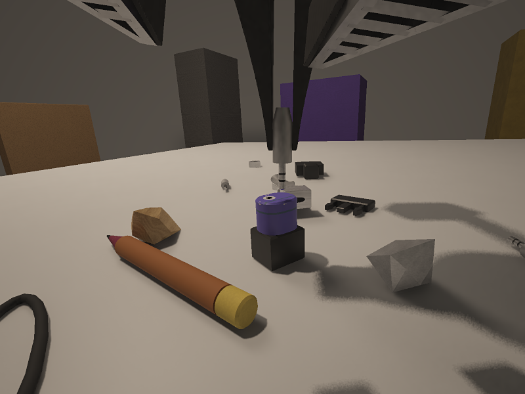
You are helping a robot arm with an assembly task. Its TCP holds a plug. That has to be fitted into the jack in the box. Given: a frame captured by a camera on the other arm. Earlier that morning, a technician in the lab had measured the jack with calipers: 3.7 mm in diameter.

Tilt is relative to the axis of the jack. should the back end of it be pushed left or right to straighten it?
left
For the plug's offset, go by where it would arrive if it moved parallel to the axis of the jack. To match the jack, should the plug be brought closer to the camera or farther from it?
Farther
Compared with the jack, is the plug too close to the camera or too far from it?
Too close
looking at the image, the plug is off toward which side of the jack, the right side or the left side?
the right side
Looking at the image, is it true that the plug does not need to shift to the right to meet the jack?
Yes
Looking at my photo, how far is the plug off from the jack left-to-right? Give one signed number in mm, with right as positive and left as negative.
+6.9 mm
